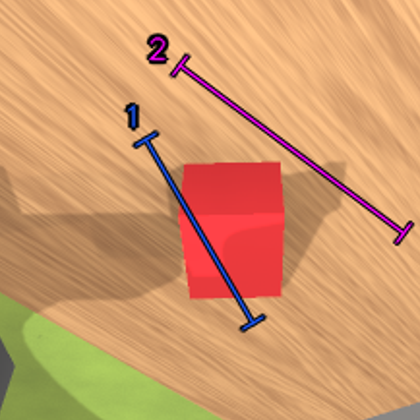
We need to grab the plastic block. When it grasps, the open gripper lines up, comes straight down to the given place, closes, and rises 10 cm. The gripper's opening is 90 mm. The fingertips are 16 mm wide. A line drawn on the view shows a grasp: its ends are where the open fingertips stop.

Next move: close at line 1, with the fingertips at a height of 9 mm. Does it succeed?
Yes
